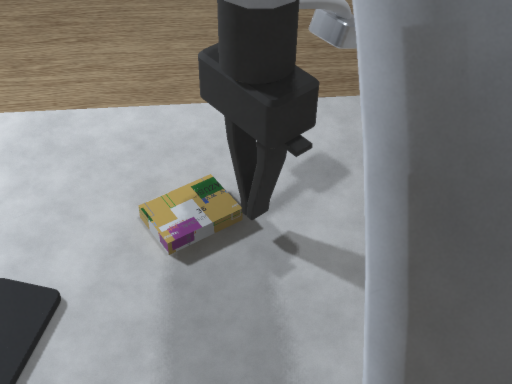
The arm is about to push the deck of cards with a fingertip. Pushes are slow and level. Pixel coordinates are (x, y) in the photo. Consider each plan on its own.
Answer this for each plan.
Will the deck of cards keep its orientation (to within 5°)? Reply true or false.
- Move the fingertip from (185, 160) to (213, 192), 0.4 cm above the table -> false
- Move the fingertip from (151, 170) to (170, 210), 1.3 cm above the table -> false
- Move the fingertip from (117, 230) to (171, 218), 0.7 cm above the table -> true
